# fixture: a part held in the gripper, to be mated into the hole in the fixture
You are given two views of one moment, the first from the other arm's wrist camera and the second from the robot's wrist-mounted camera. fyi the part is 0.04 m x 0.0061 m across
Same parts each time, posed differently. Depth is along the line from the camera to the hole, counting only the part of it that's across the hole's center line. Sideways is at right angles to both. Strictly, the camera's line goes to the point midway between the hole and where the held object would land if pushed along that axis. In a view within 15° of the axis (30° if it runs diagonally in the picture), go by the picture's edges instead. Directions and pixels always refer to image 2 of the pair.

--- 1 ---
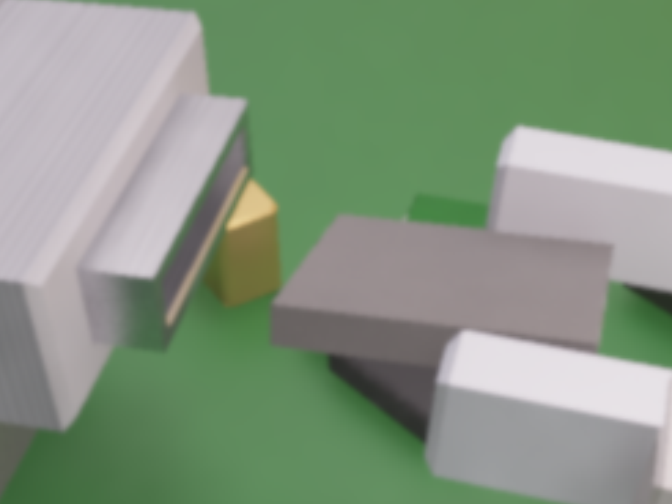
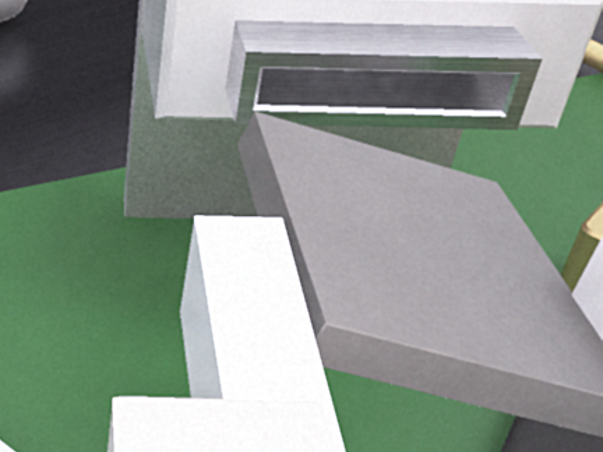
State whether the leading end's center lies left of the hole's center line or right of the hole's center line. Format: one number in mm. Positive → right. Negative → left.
-7
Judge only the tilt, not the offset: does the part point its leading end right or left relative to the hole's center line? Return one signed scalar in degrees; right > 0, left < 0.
0
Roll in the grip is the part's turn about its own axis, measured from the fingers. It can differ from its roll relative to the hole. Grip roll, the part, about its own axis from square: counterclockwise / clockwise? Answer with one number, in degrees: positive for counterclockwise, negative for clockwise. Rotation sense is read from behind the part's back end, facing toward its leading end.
-17
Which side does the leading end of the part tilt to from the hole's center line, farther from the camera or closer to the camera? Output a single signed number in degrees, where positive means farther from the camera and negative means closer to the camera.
0

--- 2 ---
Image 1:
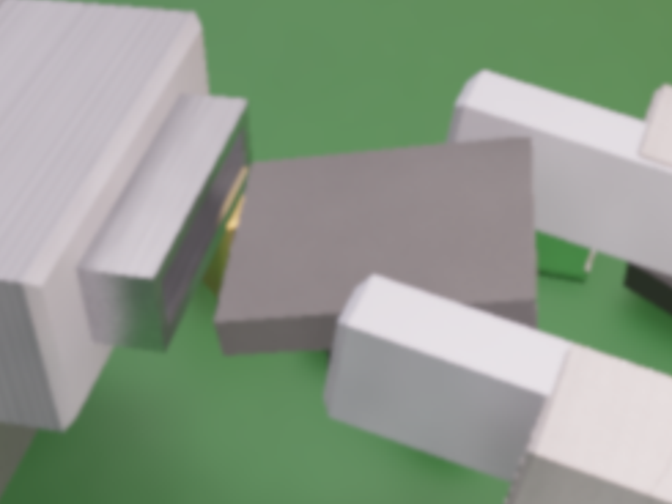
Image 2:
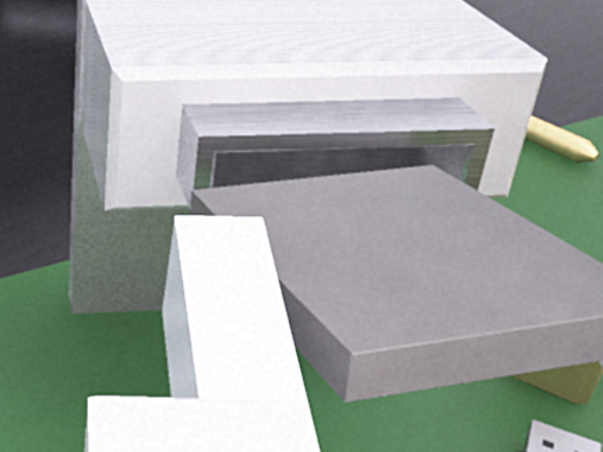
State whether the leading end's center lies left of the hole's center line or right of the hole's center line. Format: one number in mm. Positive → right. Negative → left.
-6
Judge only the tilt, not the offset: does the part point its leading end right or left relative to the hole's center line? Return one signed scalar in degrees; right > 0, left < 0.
-11
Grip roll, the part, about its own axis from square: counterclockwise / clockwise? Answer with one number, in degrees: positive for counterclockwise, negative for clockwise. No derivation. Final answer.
2
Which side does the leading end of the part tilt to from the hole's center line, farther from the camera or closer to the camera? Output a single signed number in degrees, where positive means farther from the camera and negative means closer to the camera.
1
